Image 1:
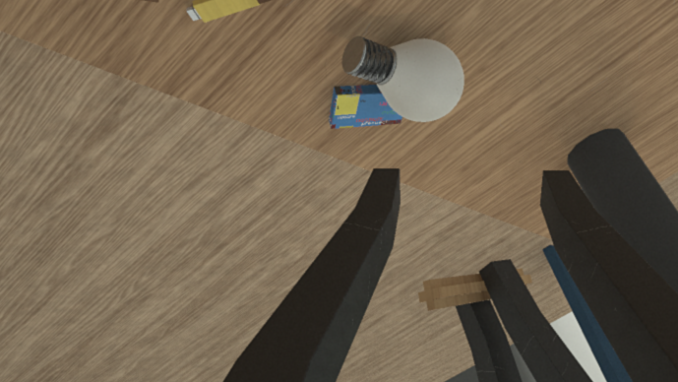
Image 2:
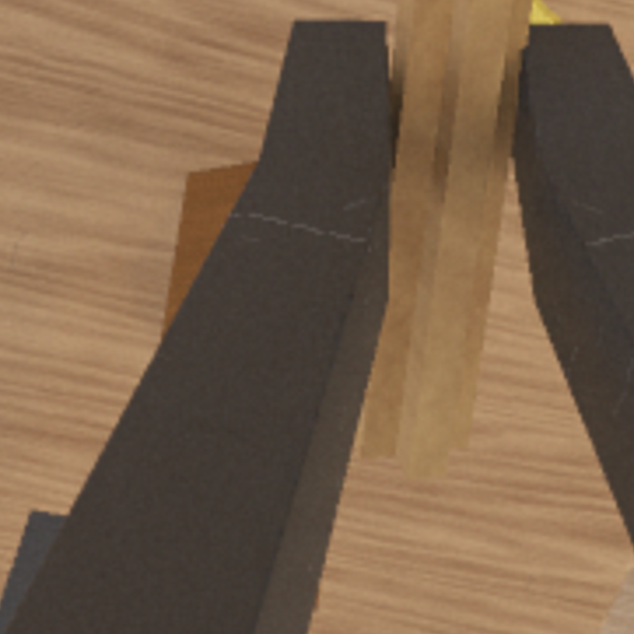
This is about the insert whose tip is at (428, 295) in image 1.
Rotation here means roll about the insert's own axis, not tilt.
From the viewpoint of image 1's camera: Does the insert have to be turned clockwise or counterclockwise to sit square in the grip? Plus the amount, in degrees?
17 degrees counterclockwise

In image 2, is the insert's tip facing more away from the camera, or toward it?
away

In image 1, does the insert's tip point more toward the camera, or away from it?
toward
